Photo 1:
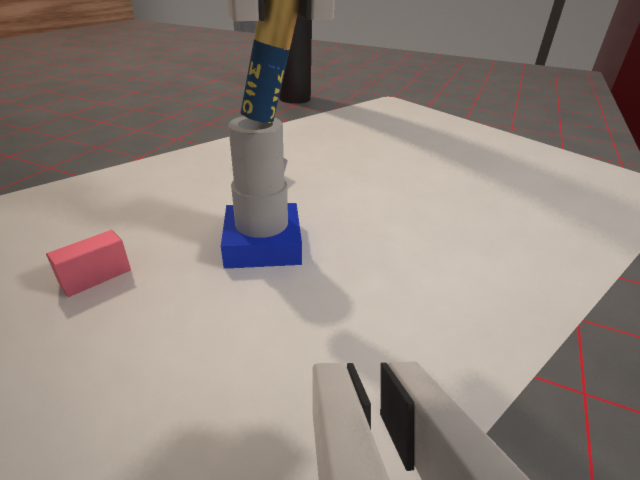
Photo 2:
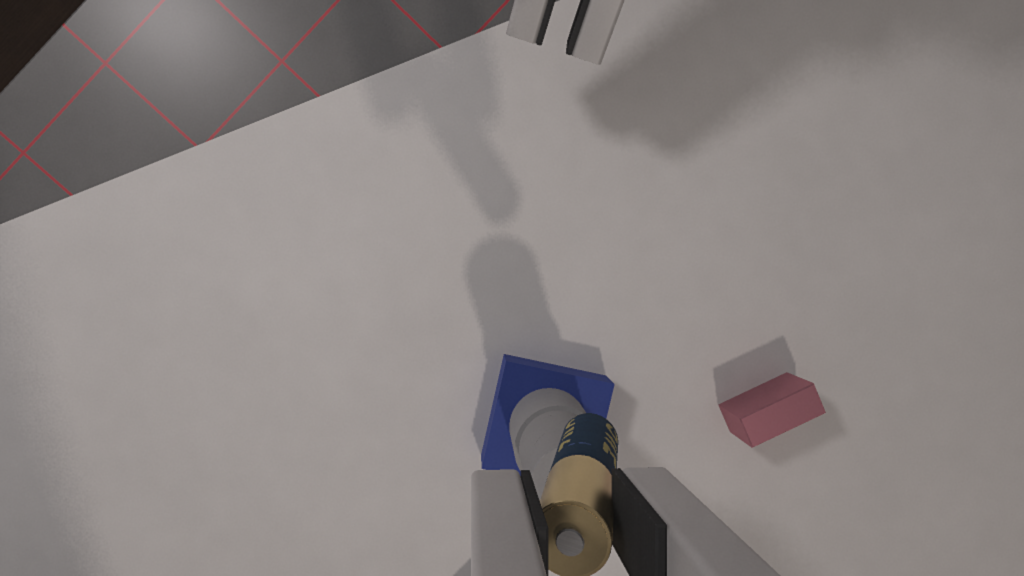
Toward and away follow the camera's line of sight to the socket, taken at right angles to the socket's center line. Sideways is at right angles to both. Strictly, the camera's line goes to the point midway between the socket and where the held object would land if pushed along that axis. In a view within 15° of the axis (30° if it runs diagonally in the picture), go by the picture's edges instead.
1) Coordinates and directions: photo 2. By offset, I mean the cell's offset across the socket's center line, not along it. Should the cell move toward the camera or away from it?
away
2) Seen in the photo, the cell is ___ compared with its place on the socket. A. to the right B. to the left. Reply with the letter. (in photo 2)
A
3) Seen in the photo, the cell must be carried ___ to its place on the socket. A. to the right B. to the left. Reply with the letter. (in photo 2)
B
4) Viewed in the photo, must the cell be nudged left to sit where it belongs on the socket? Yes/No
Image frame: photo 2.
Yes
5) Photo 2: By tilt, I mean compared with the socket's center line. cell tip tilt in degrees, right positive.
14
